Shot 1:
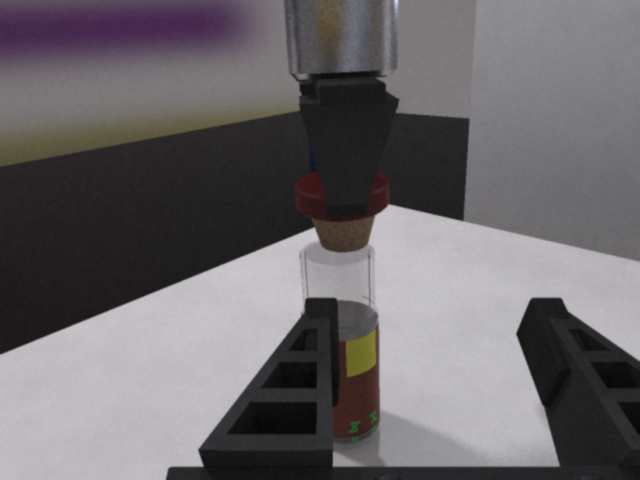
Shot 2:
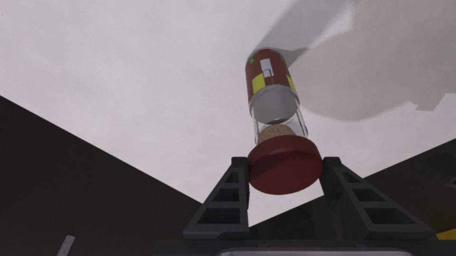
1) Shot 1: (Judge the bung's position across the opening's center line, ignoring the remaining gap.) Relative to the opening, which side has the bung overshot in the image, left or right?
Right

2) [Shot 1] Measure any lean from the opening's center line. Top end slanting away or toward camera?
toward

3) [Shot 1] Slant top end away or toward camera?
away

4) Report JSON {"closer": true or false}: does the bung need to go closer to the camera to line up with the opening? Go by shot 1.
{"closer": true}
